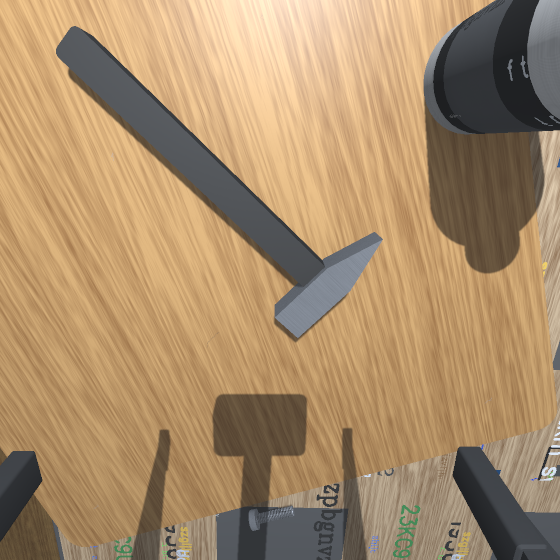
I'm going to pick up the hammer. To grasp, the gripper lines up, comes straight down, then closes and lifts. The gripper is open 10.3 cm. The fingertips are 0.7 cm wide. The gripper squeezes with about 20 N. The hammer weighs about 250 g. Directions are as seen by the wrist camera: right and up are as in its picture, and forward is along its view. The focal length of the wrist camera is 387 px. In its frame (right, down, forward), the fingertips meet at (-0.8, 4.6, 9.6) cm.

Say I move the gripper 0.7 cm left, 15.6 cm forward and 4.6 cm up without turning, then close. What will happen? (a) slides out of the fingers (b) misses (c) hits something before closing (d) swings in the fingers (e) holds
c

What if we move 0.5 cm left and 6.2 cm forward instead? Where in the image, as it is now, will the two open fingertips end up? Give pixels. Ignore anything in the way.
(121, 392) and (373, 390)

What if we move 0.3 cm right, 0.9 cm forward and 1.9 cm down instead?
(71, 518) and (451, 514)

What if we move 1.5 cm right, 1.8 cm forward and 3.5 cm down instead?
(130, 552) and (477, 548)

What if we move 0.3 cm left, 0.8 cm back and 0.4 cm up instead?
(6, 465) and (457, 460)

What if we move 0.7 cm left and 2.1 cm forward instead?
(60, 432) and (401, 429)

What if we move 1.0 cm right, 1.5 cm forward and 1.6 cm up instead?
(108, 382) and (465, 380)

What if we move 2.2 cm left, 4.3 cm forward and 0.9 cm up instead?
(50, 383) and (338, 381)
